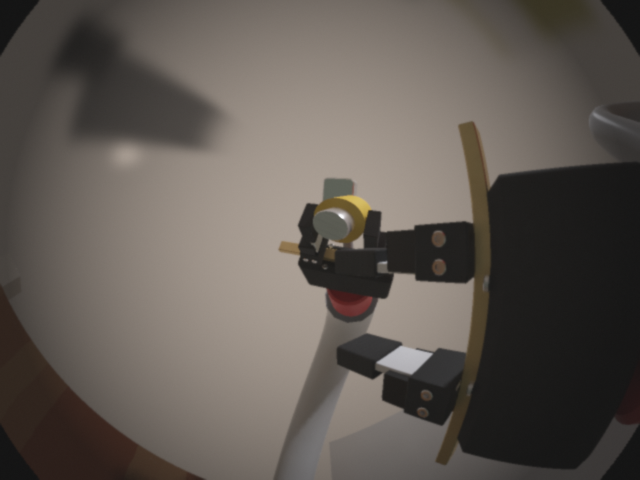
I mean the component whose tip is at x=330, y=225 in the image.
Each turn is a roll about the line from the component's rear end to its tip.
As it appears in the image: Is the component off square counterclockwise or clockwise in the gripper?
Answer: Clockwise
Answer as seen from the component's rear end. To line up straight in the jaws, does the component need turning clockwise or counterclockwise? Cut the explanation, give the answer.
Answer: Clockwise
